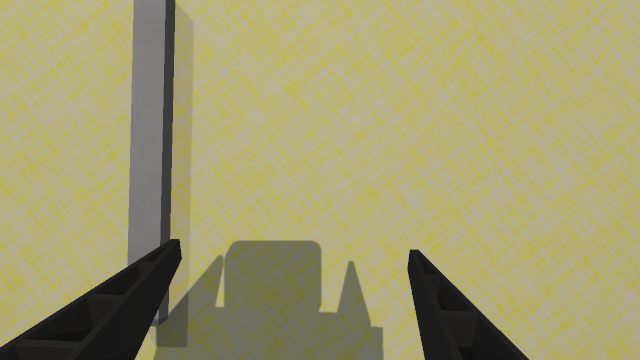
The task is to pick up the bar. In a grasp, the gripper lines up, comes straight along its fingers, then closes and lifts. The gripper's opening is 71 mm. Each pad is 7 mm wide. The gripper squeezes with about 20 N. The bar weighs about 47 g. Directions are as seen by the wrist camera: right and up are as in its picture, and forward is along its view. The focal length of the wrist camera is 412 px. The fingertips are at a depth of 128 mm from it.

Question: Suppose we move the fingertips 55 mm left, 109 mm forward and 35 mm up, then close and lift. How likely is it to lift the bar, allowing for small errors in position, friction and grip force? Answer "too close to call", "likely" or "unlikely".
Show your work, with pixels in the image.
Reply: Open fingertips: (149, 157) and (272, 162)
Their height above the table: 11 mm
Way in: a finger hits the bar at (144, 165).
Answer: unlikely
